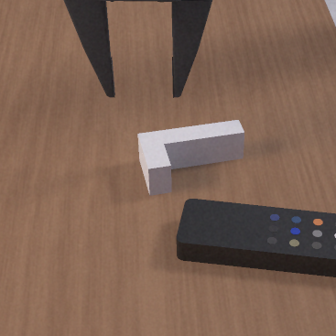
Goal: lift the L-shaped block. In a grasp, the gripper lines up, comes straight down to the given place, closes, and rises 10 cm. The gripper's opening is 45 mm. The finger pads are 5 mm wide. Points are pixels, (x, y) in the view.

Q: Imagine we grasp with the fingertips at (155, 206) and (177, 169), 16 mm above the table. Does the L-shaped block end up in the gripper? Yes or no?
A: No
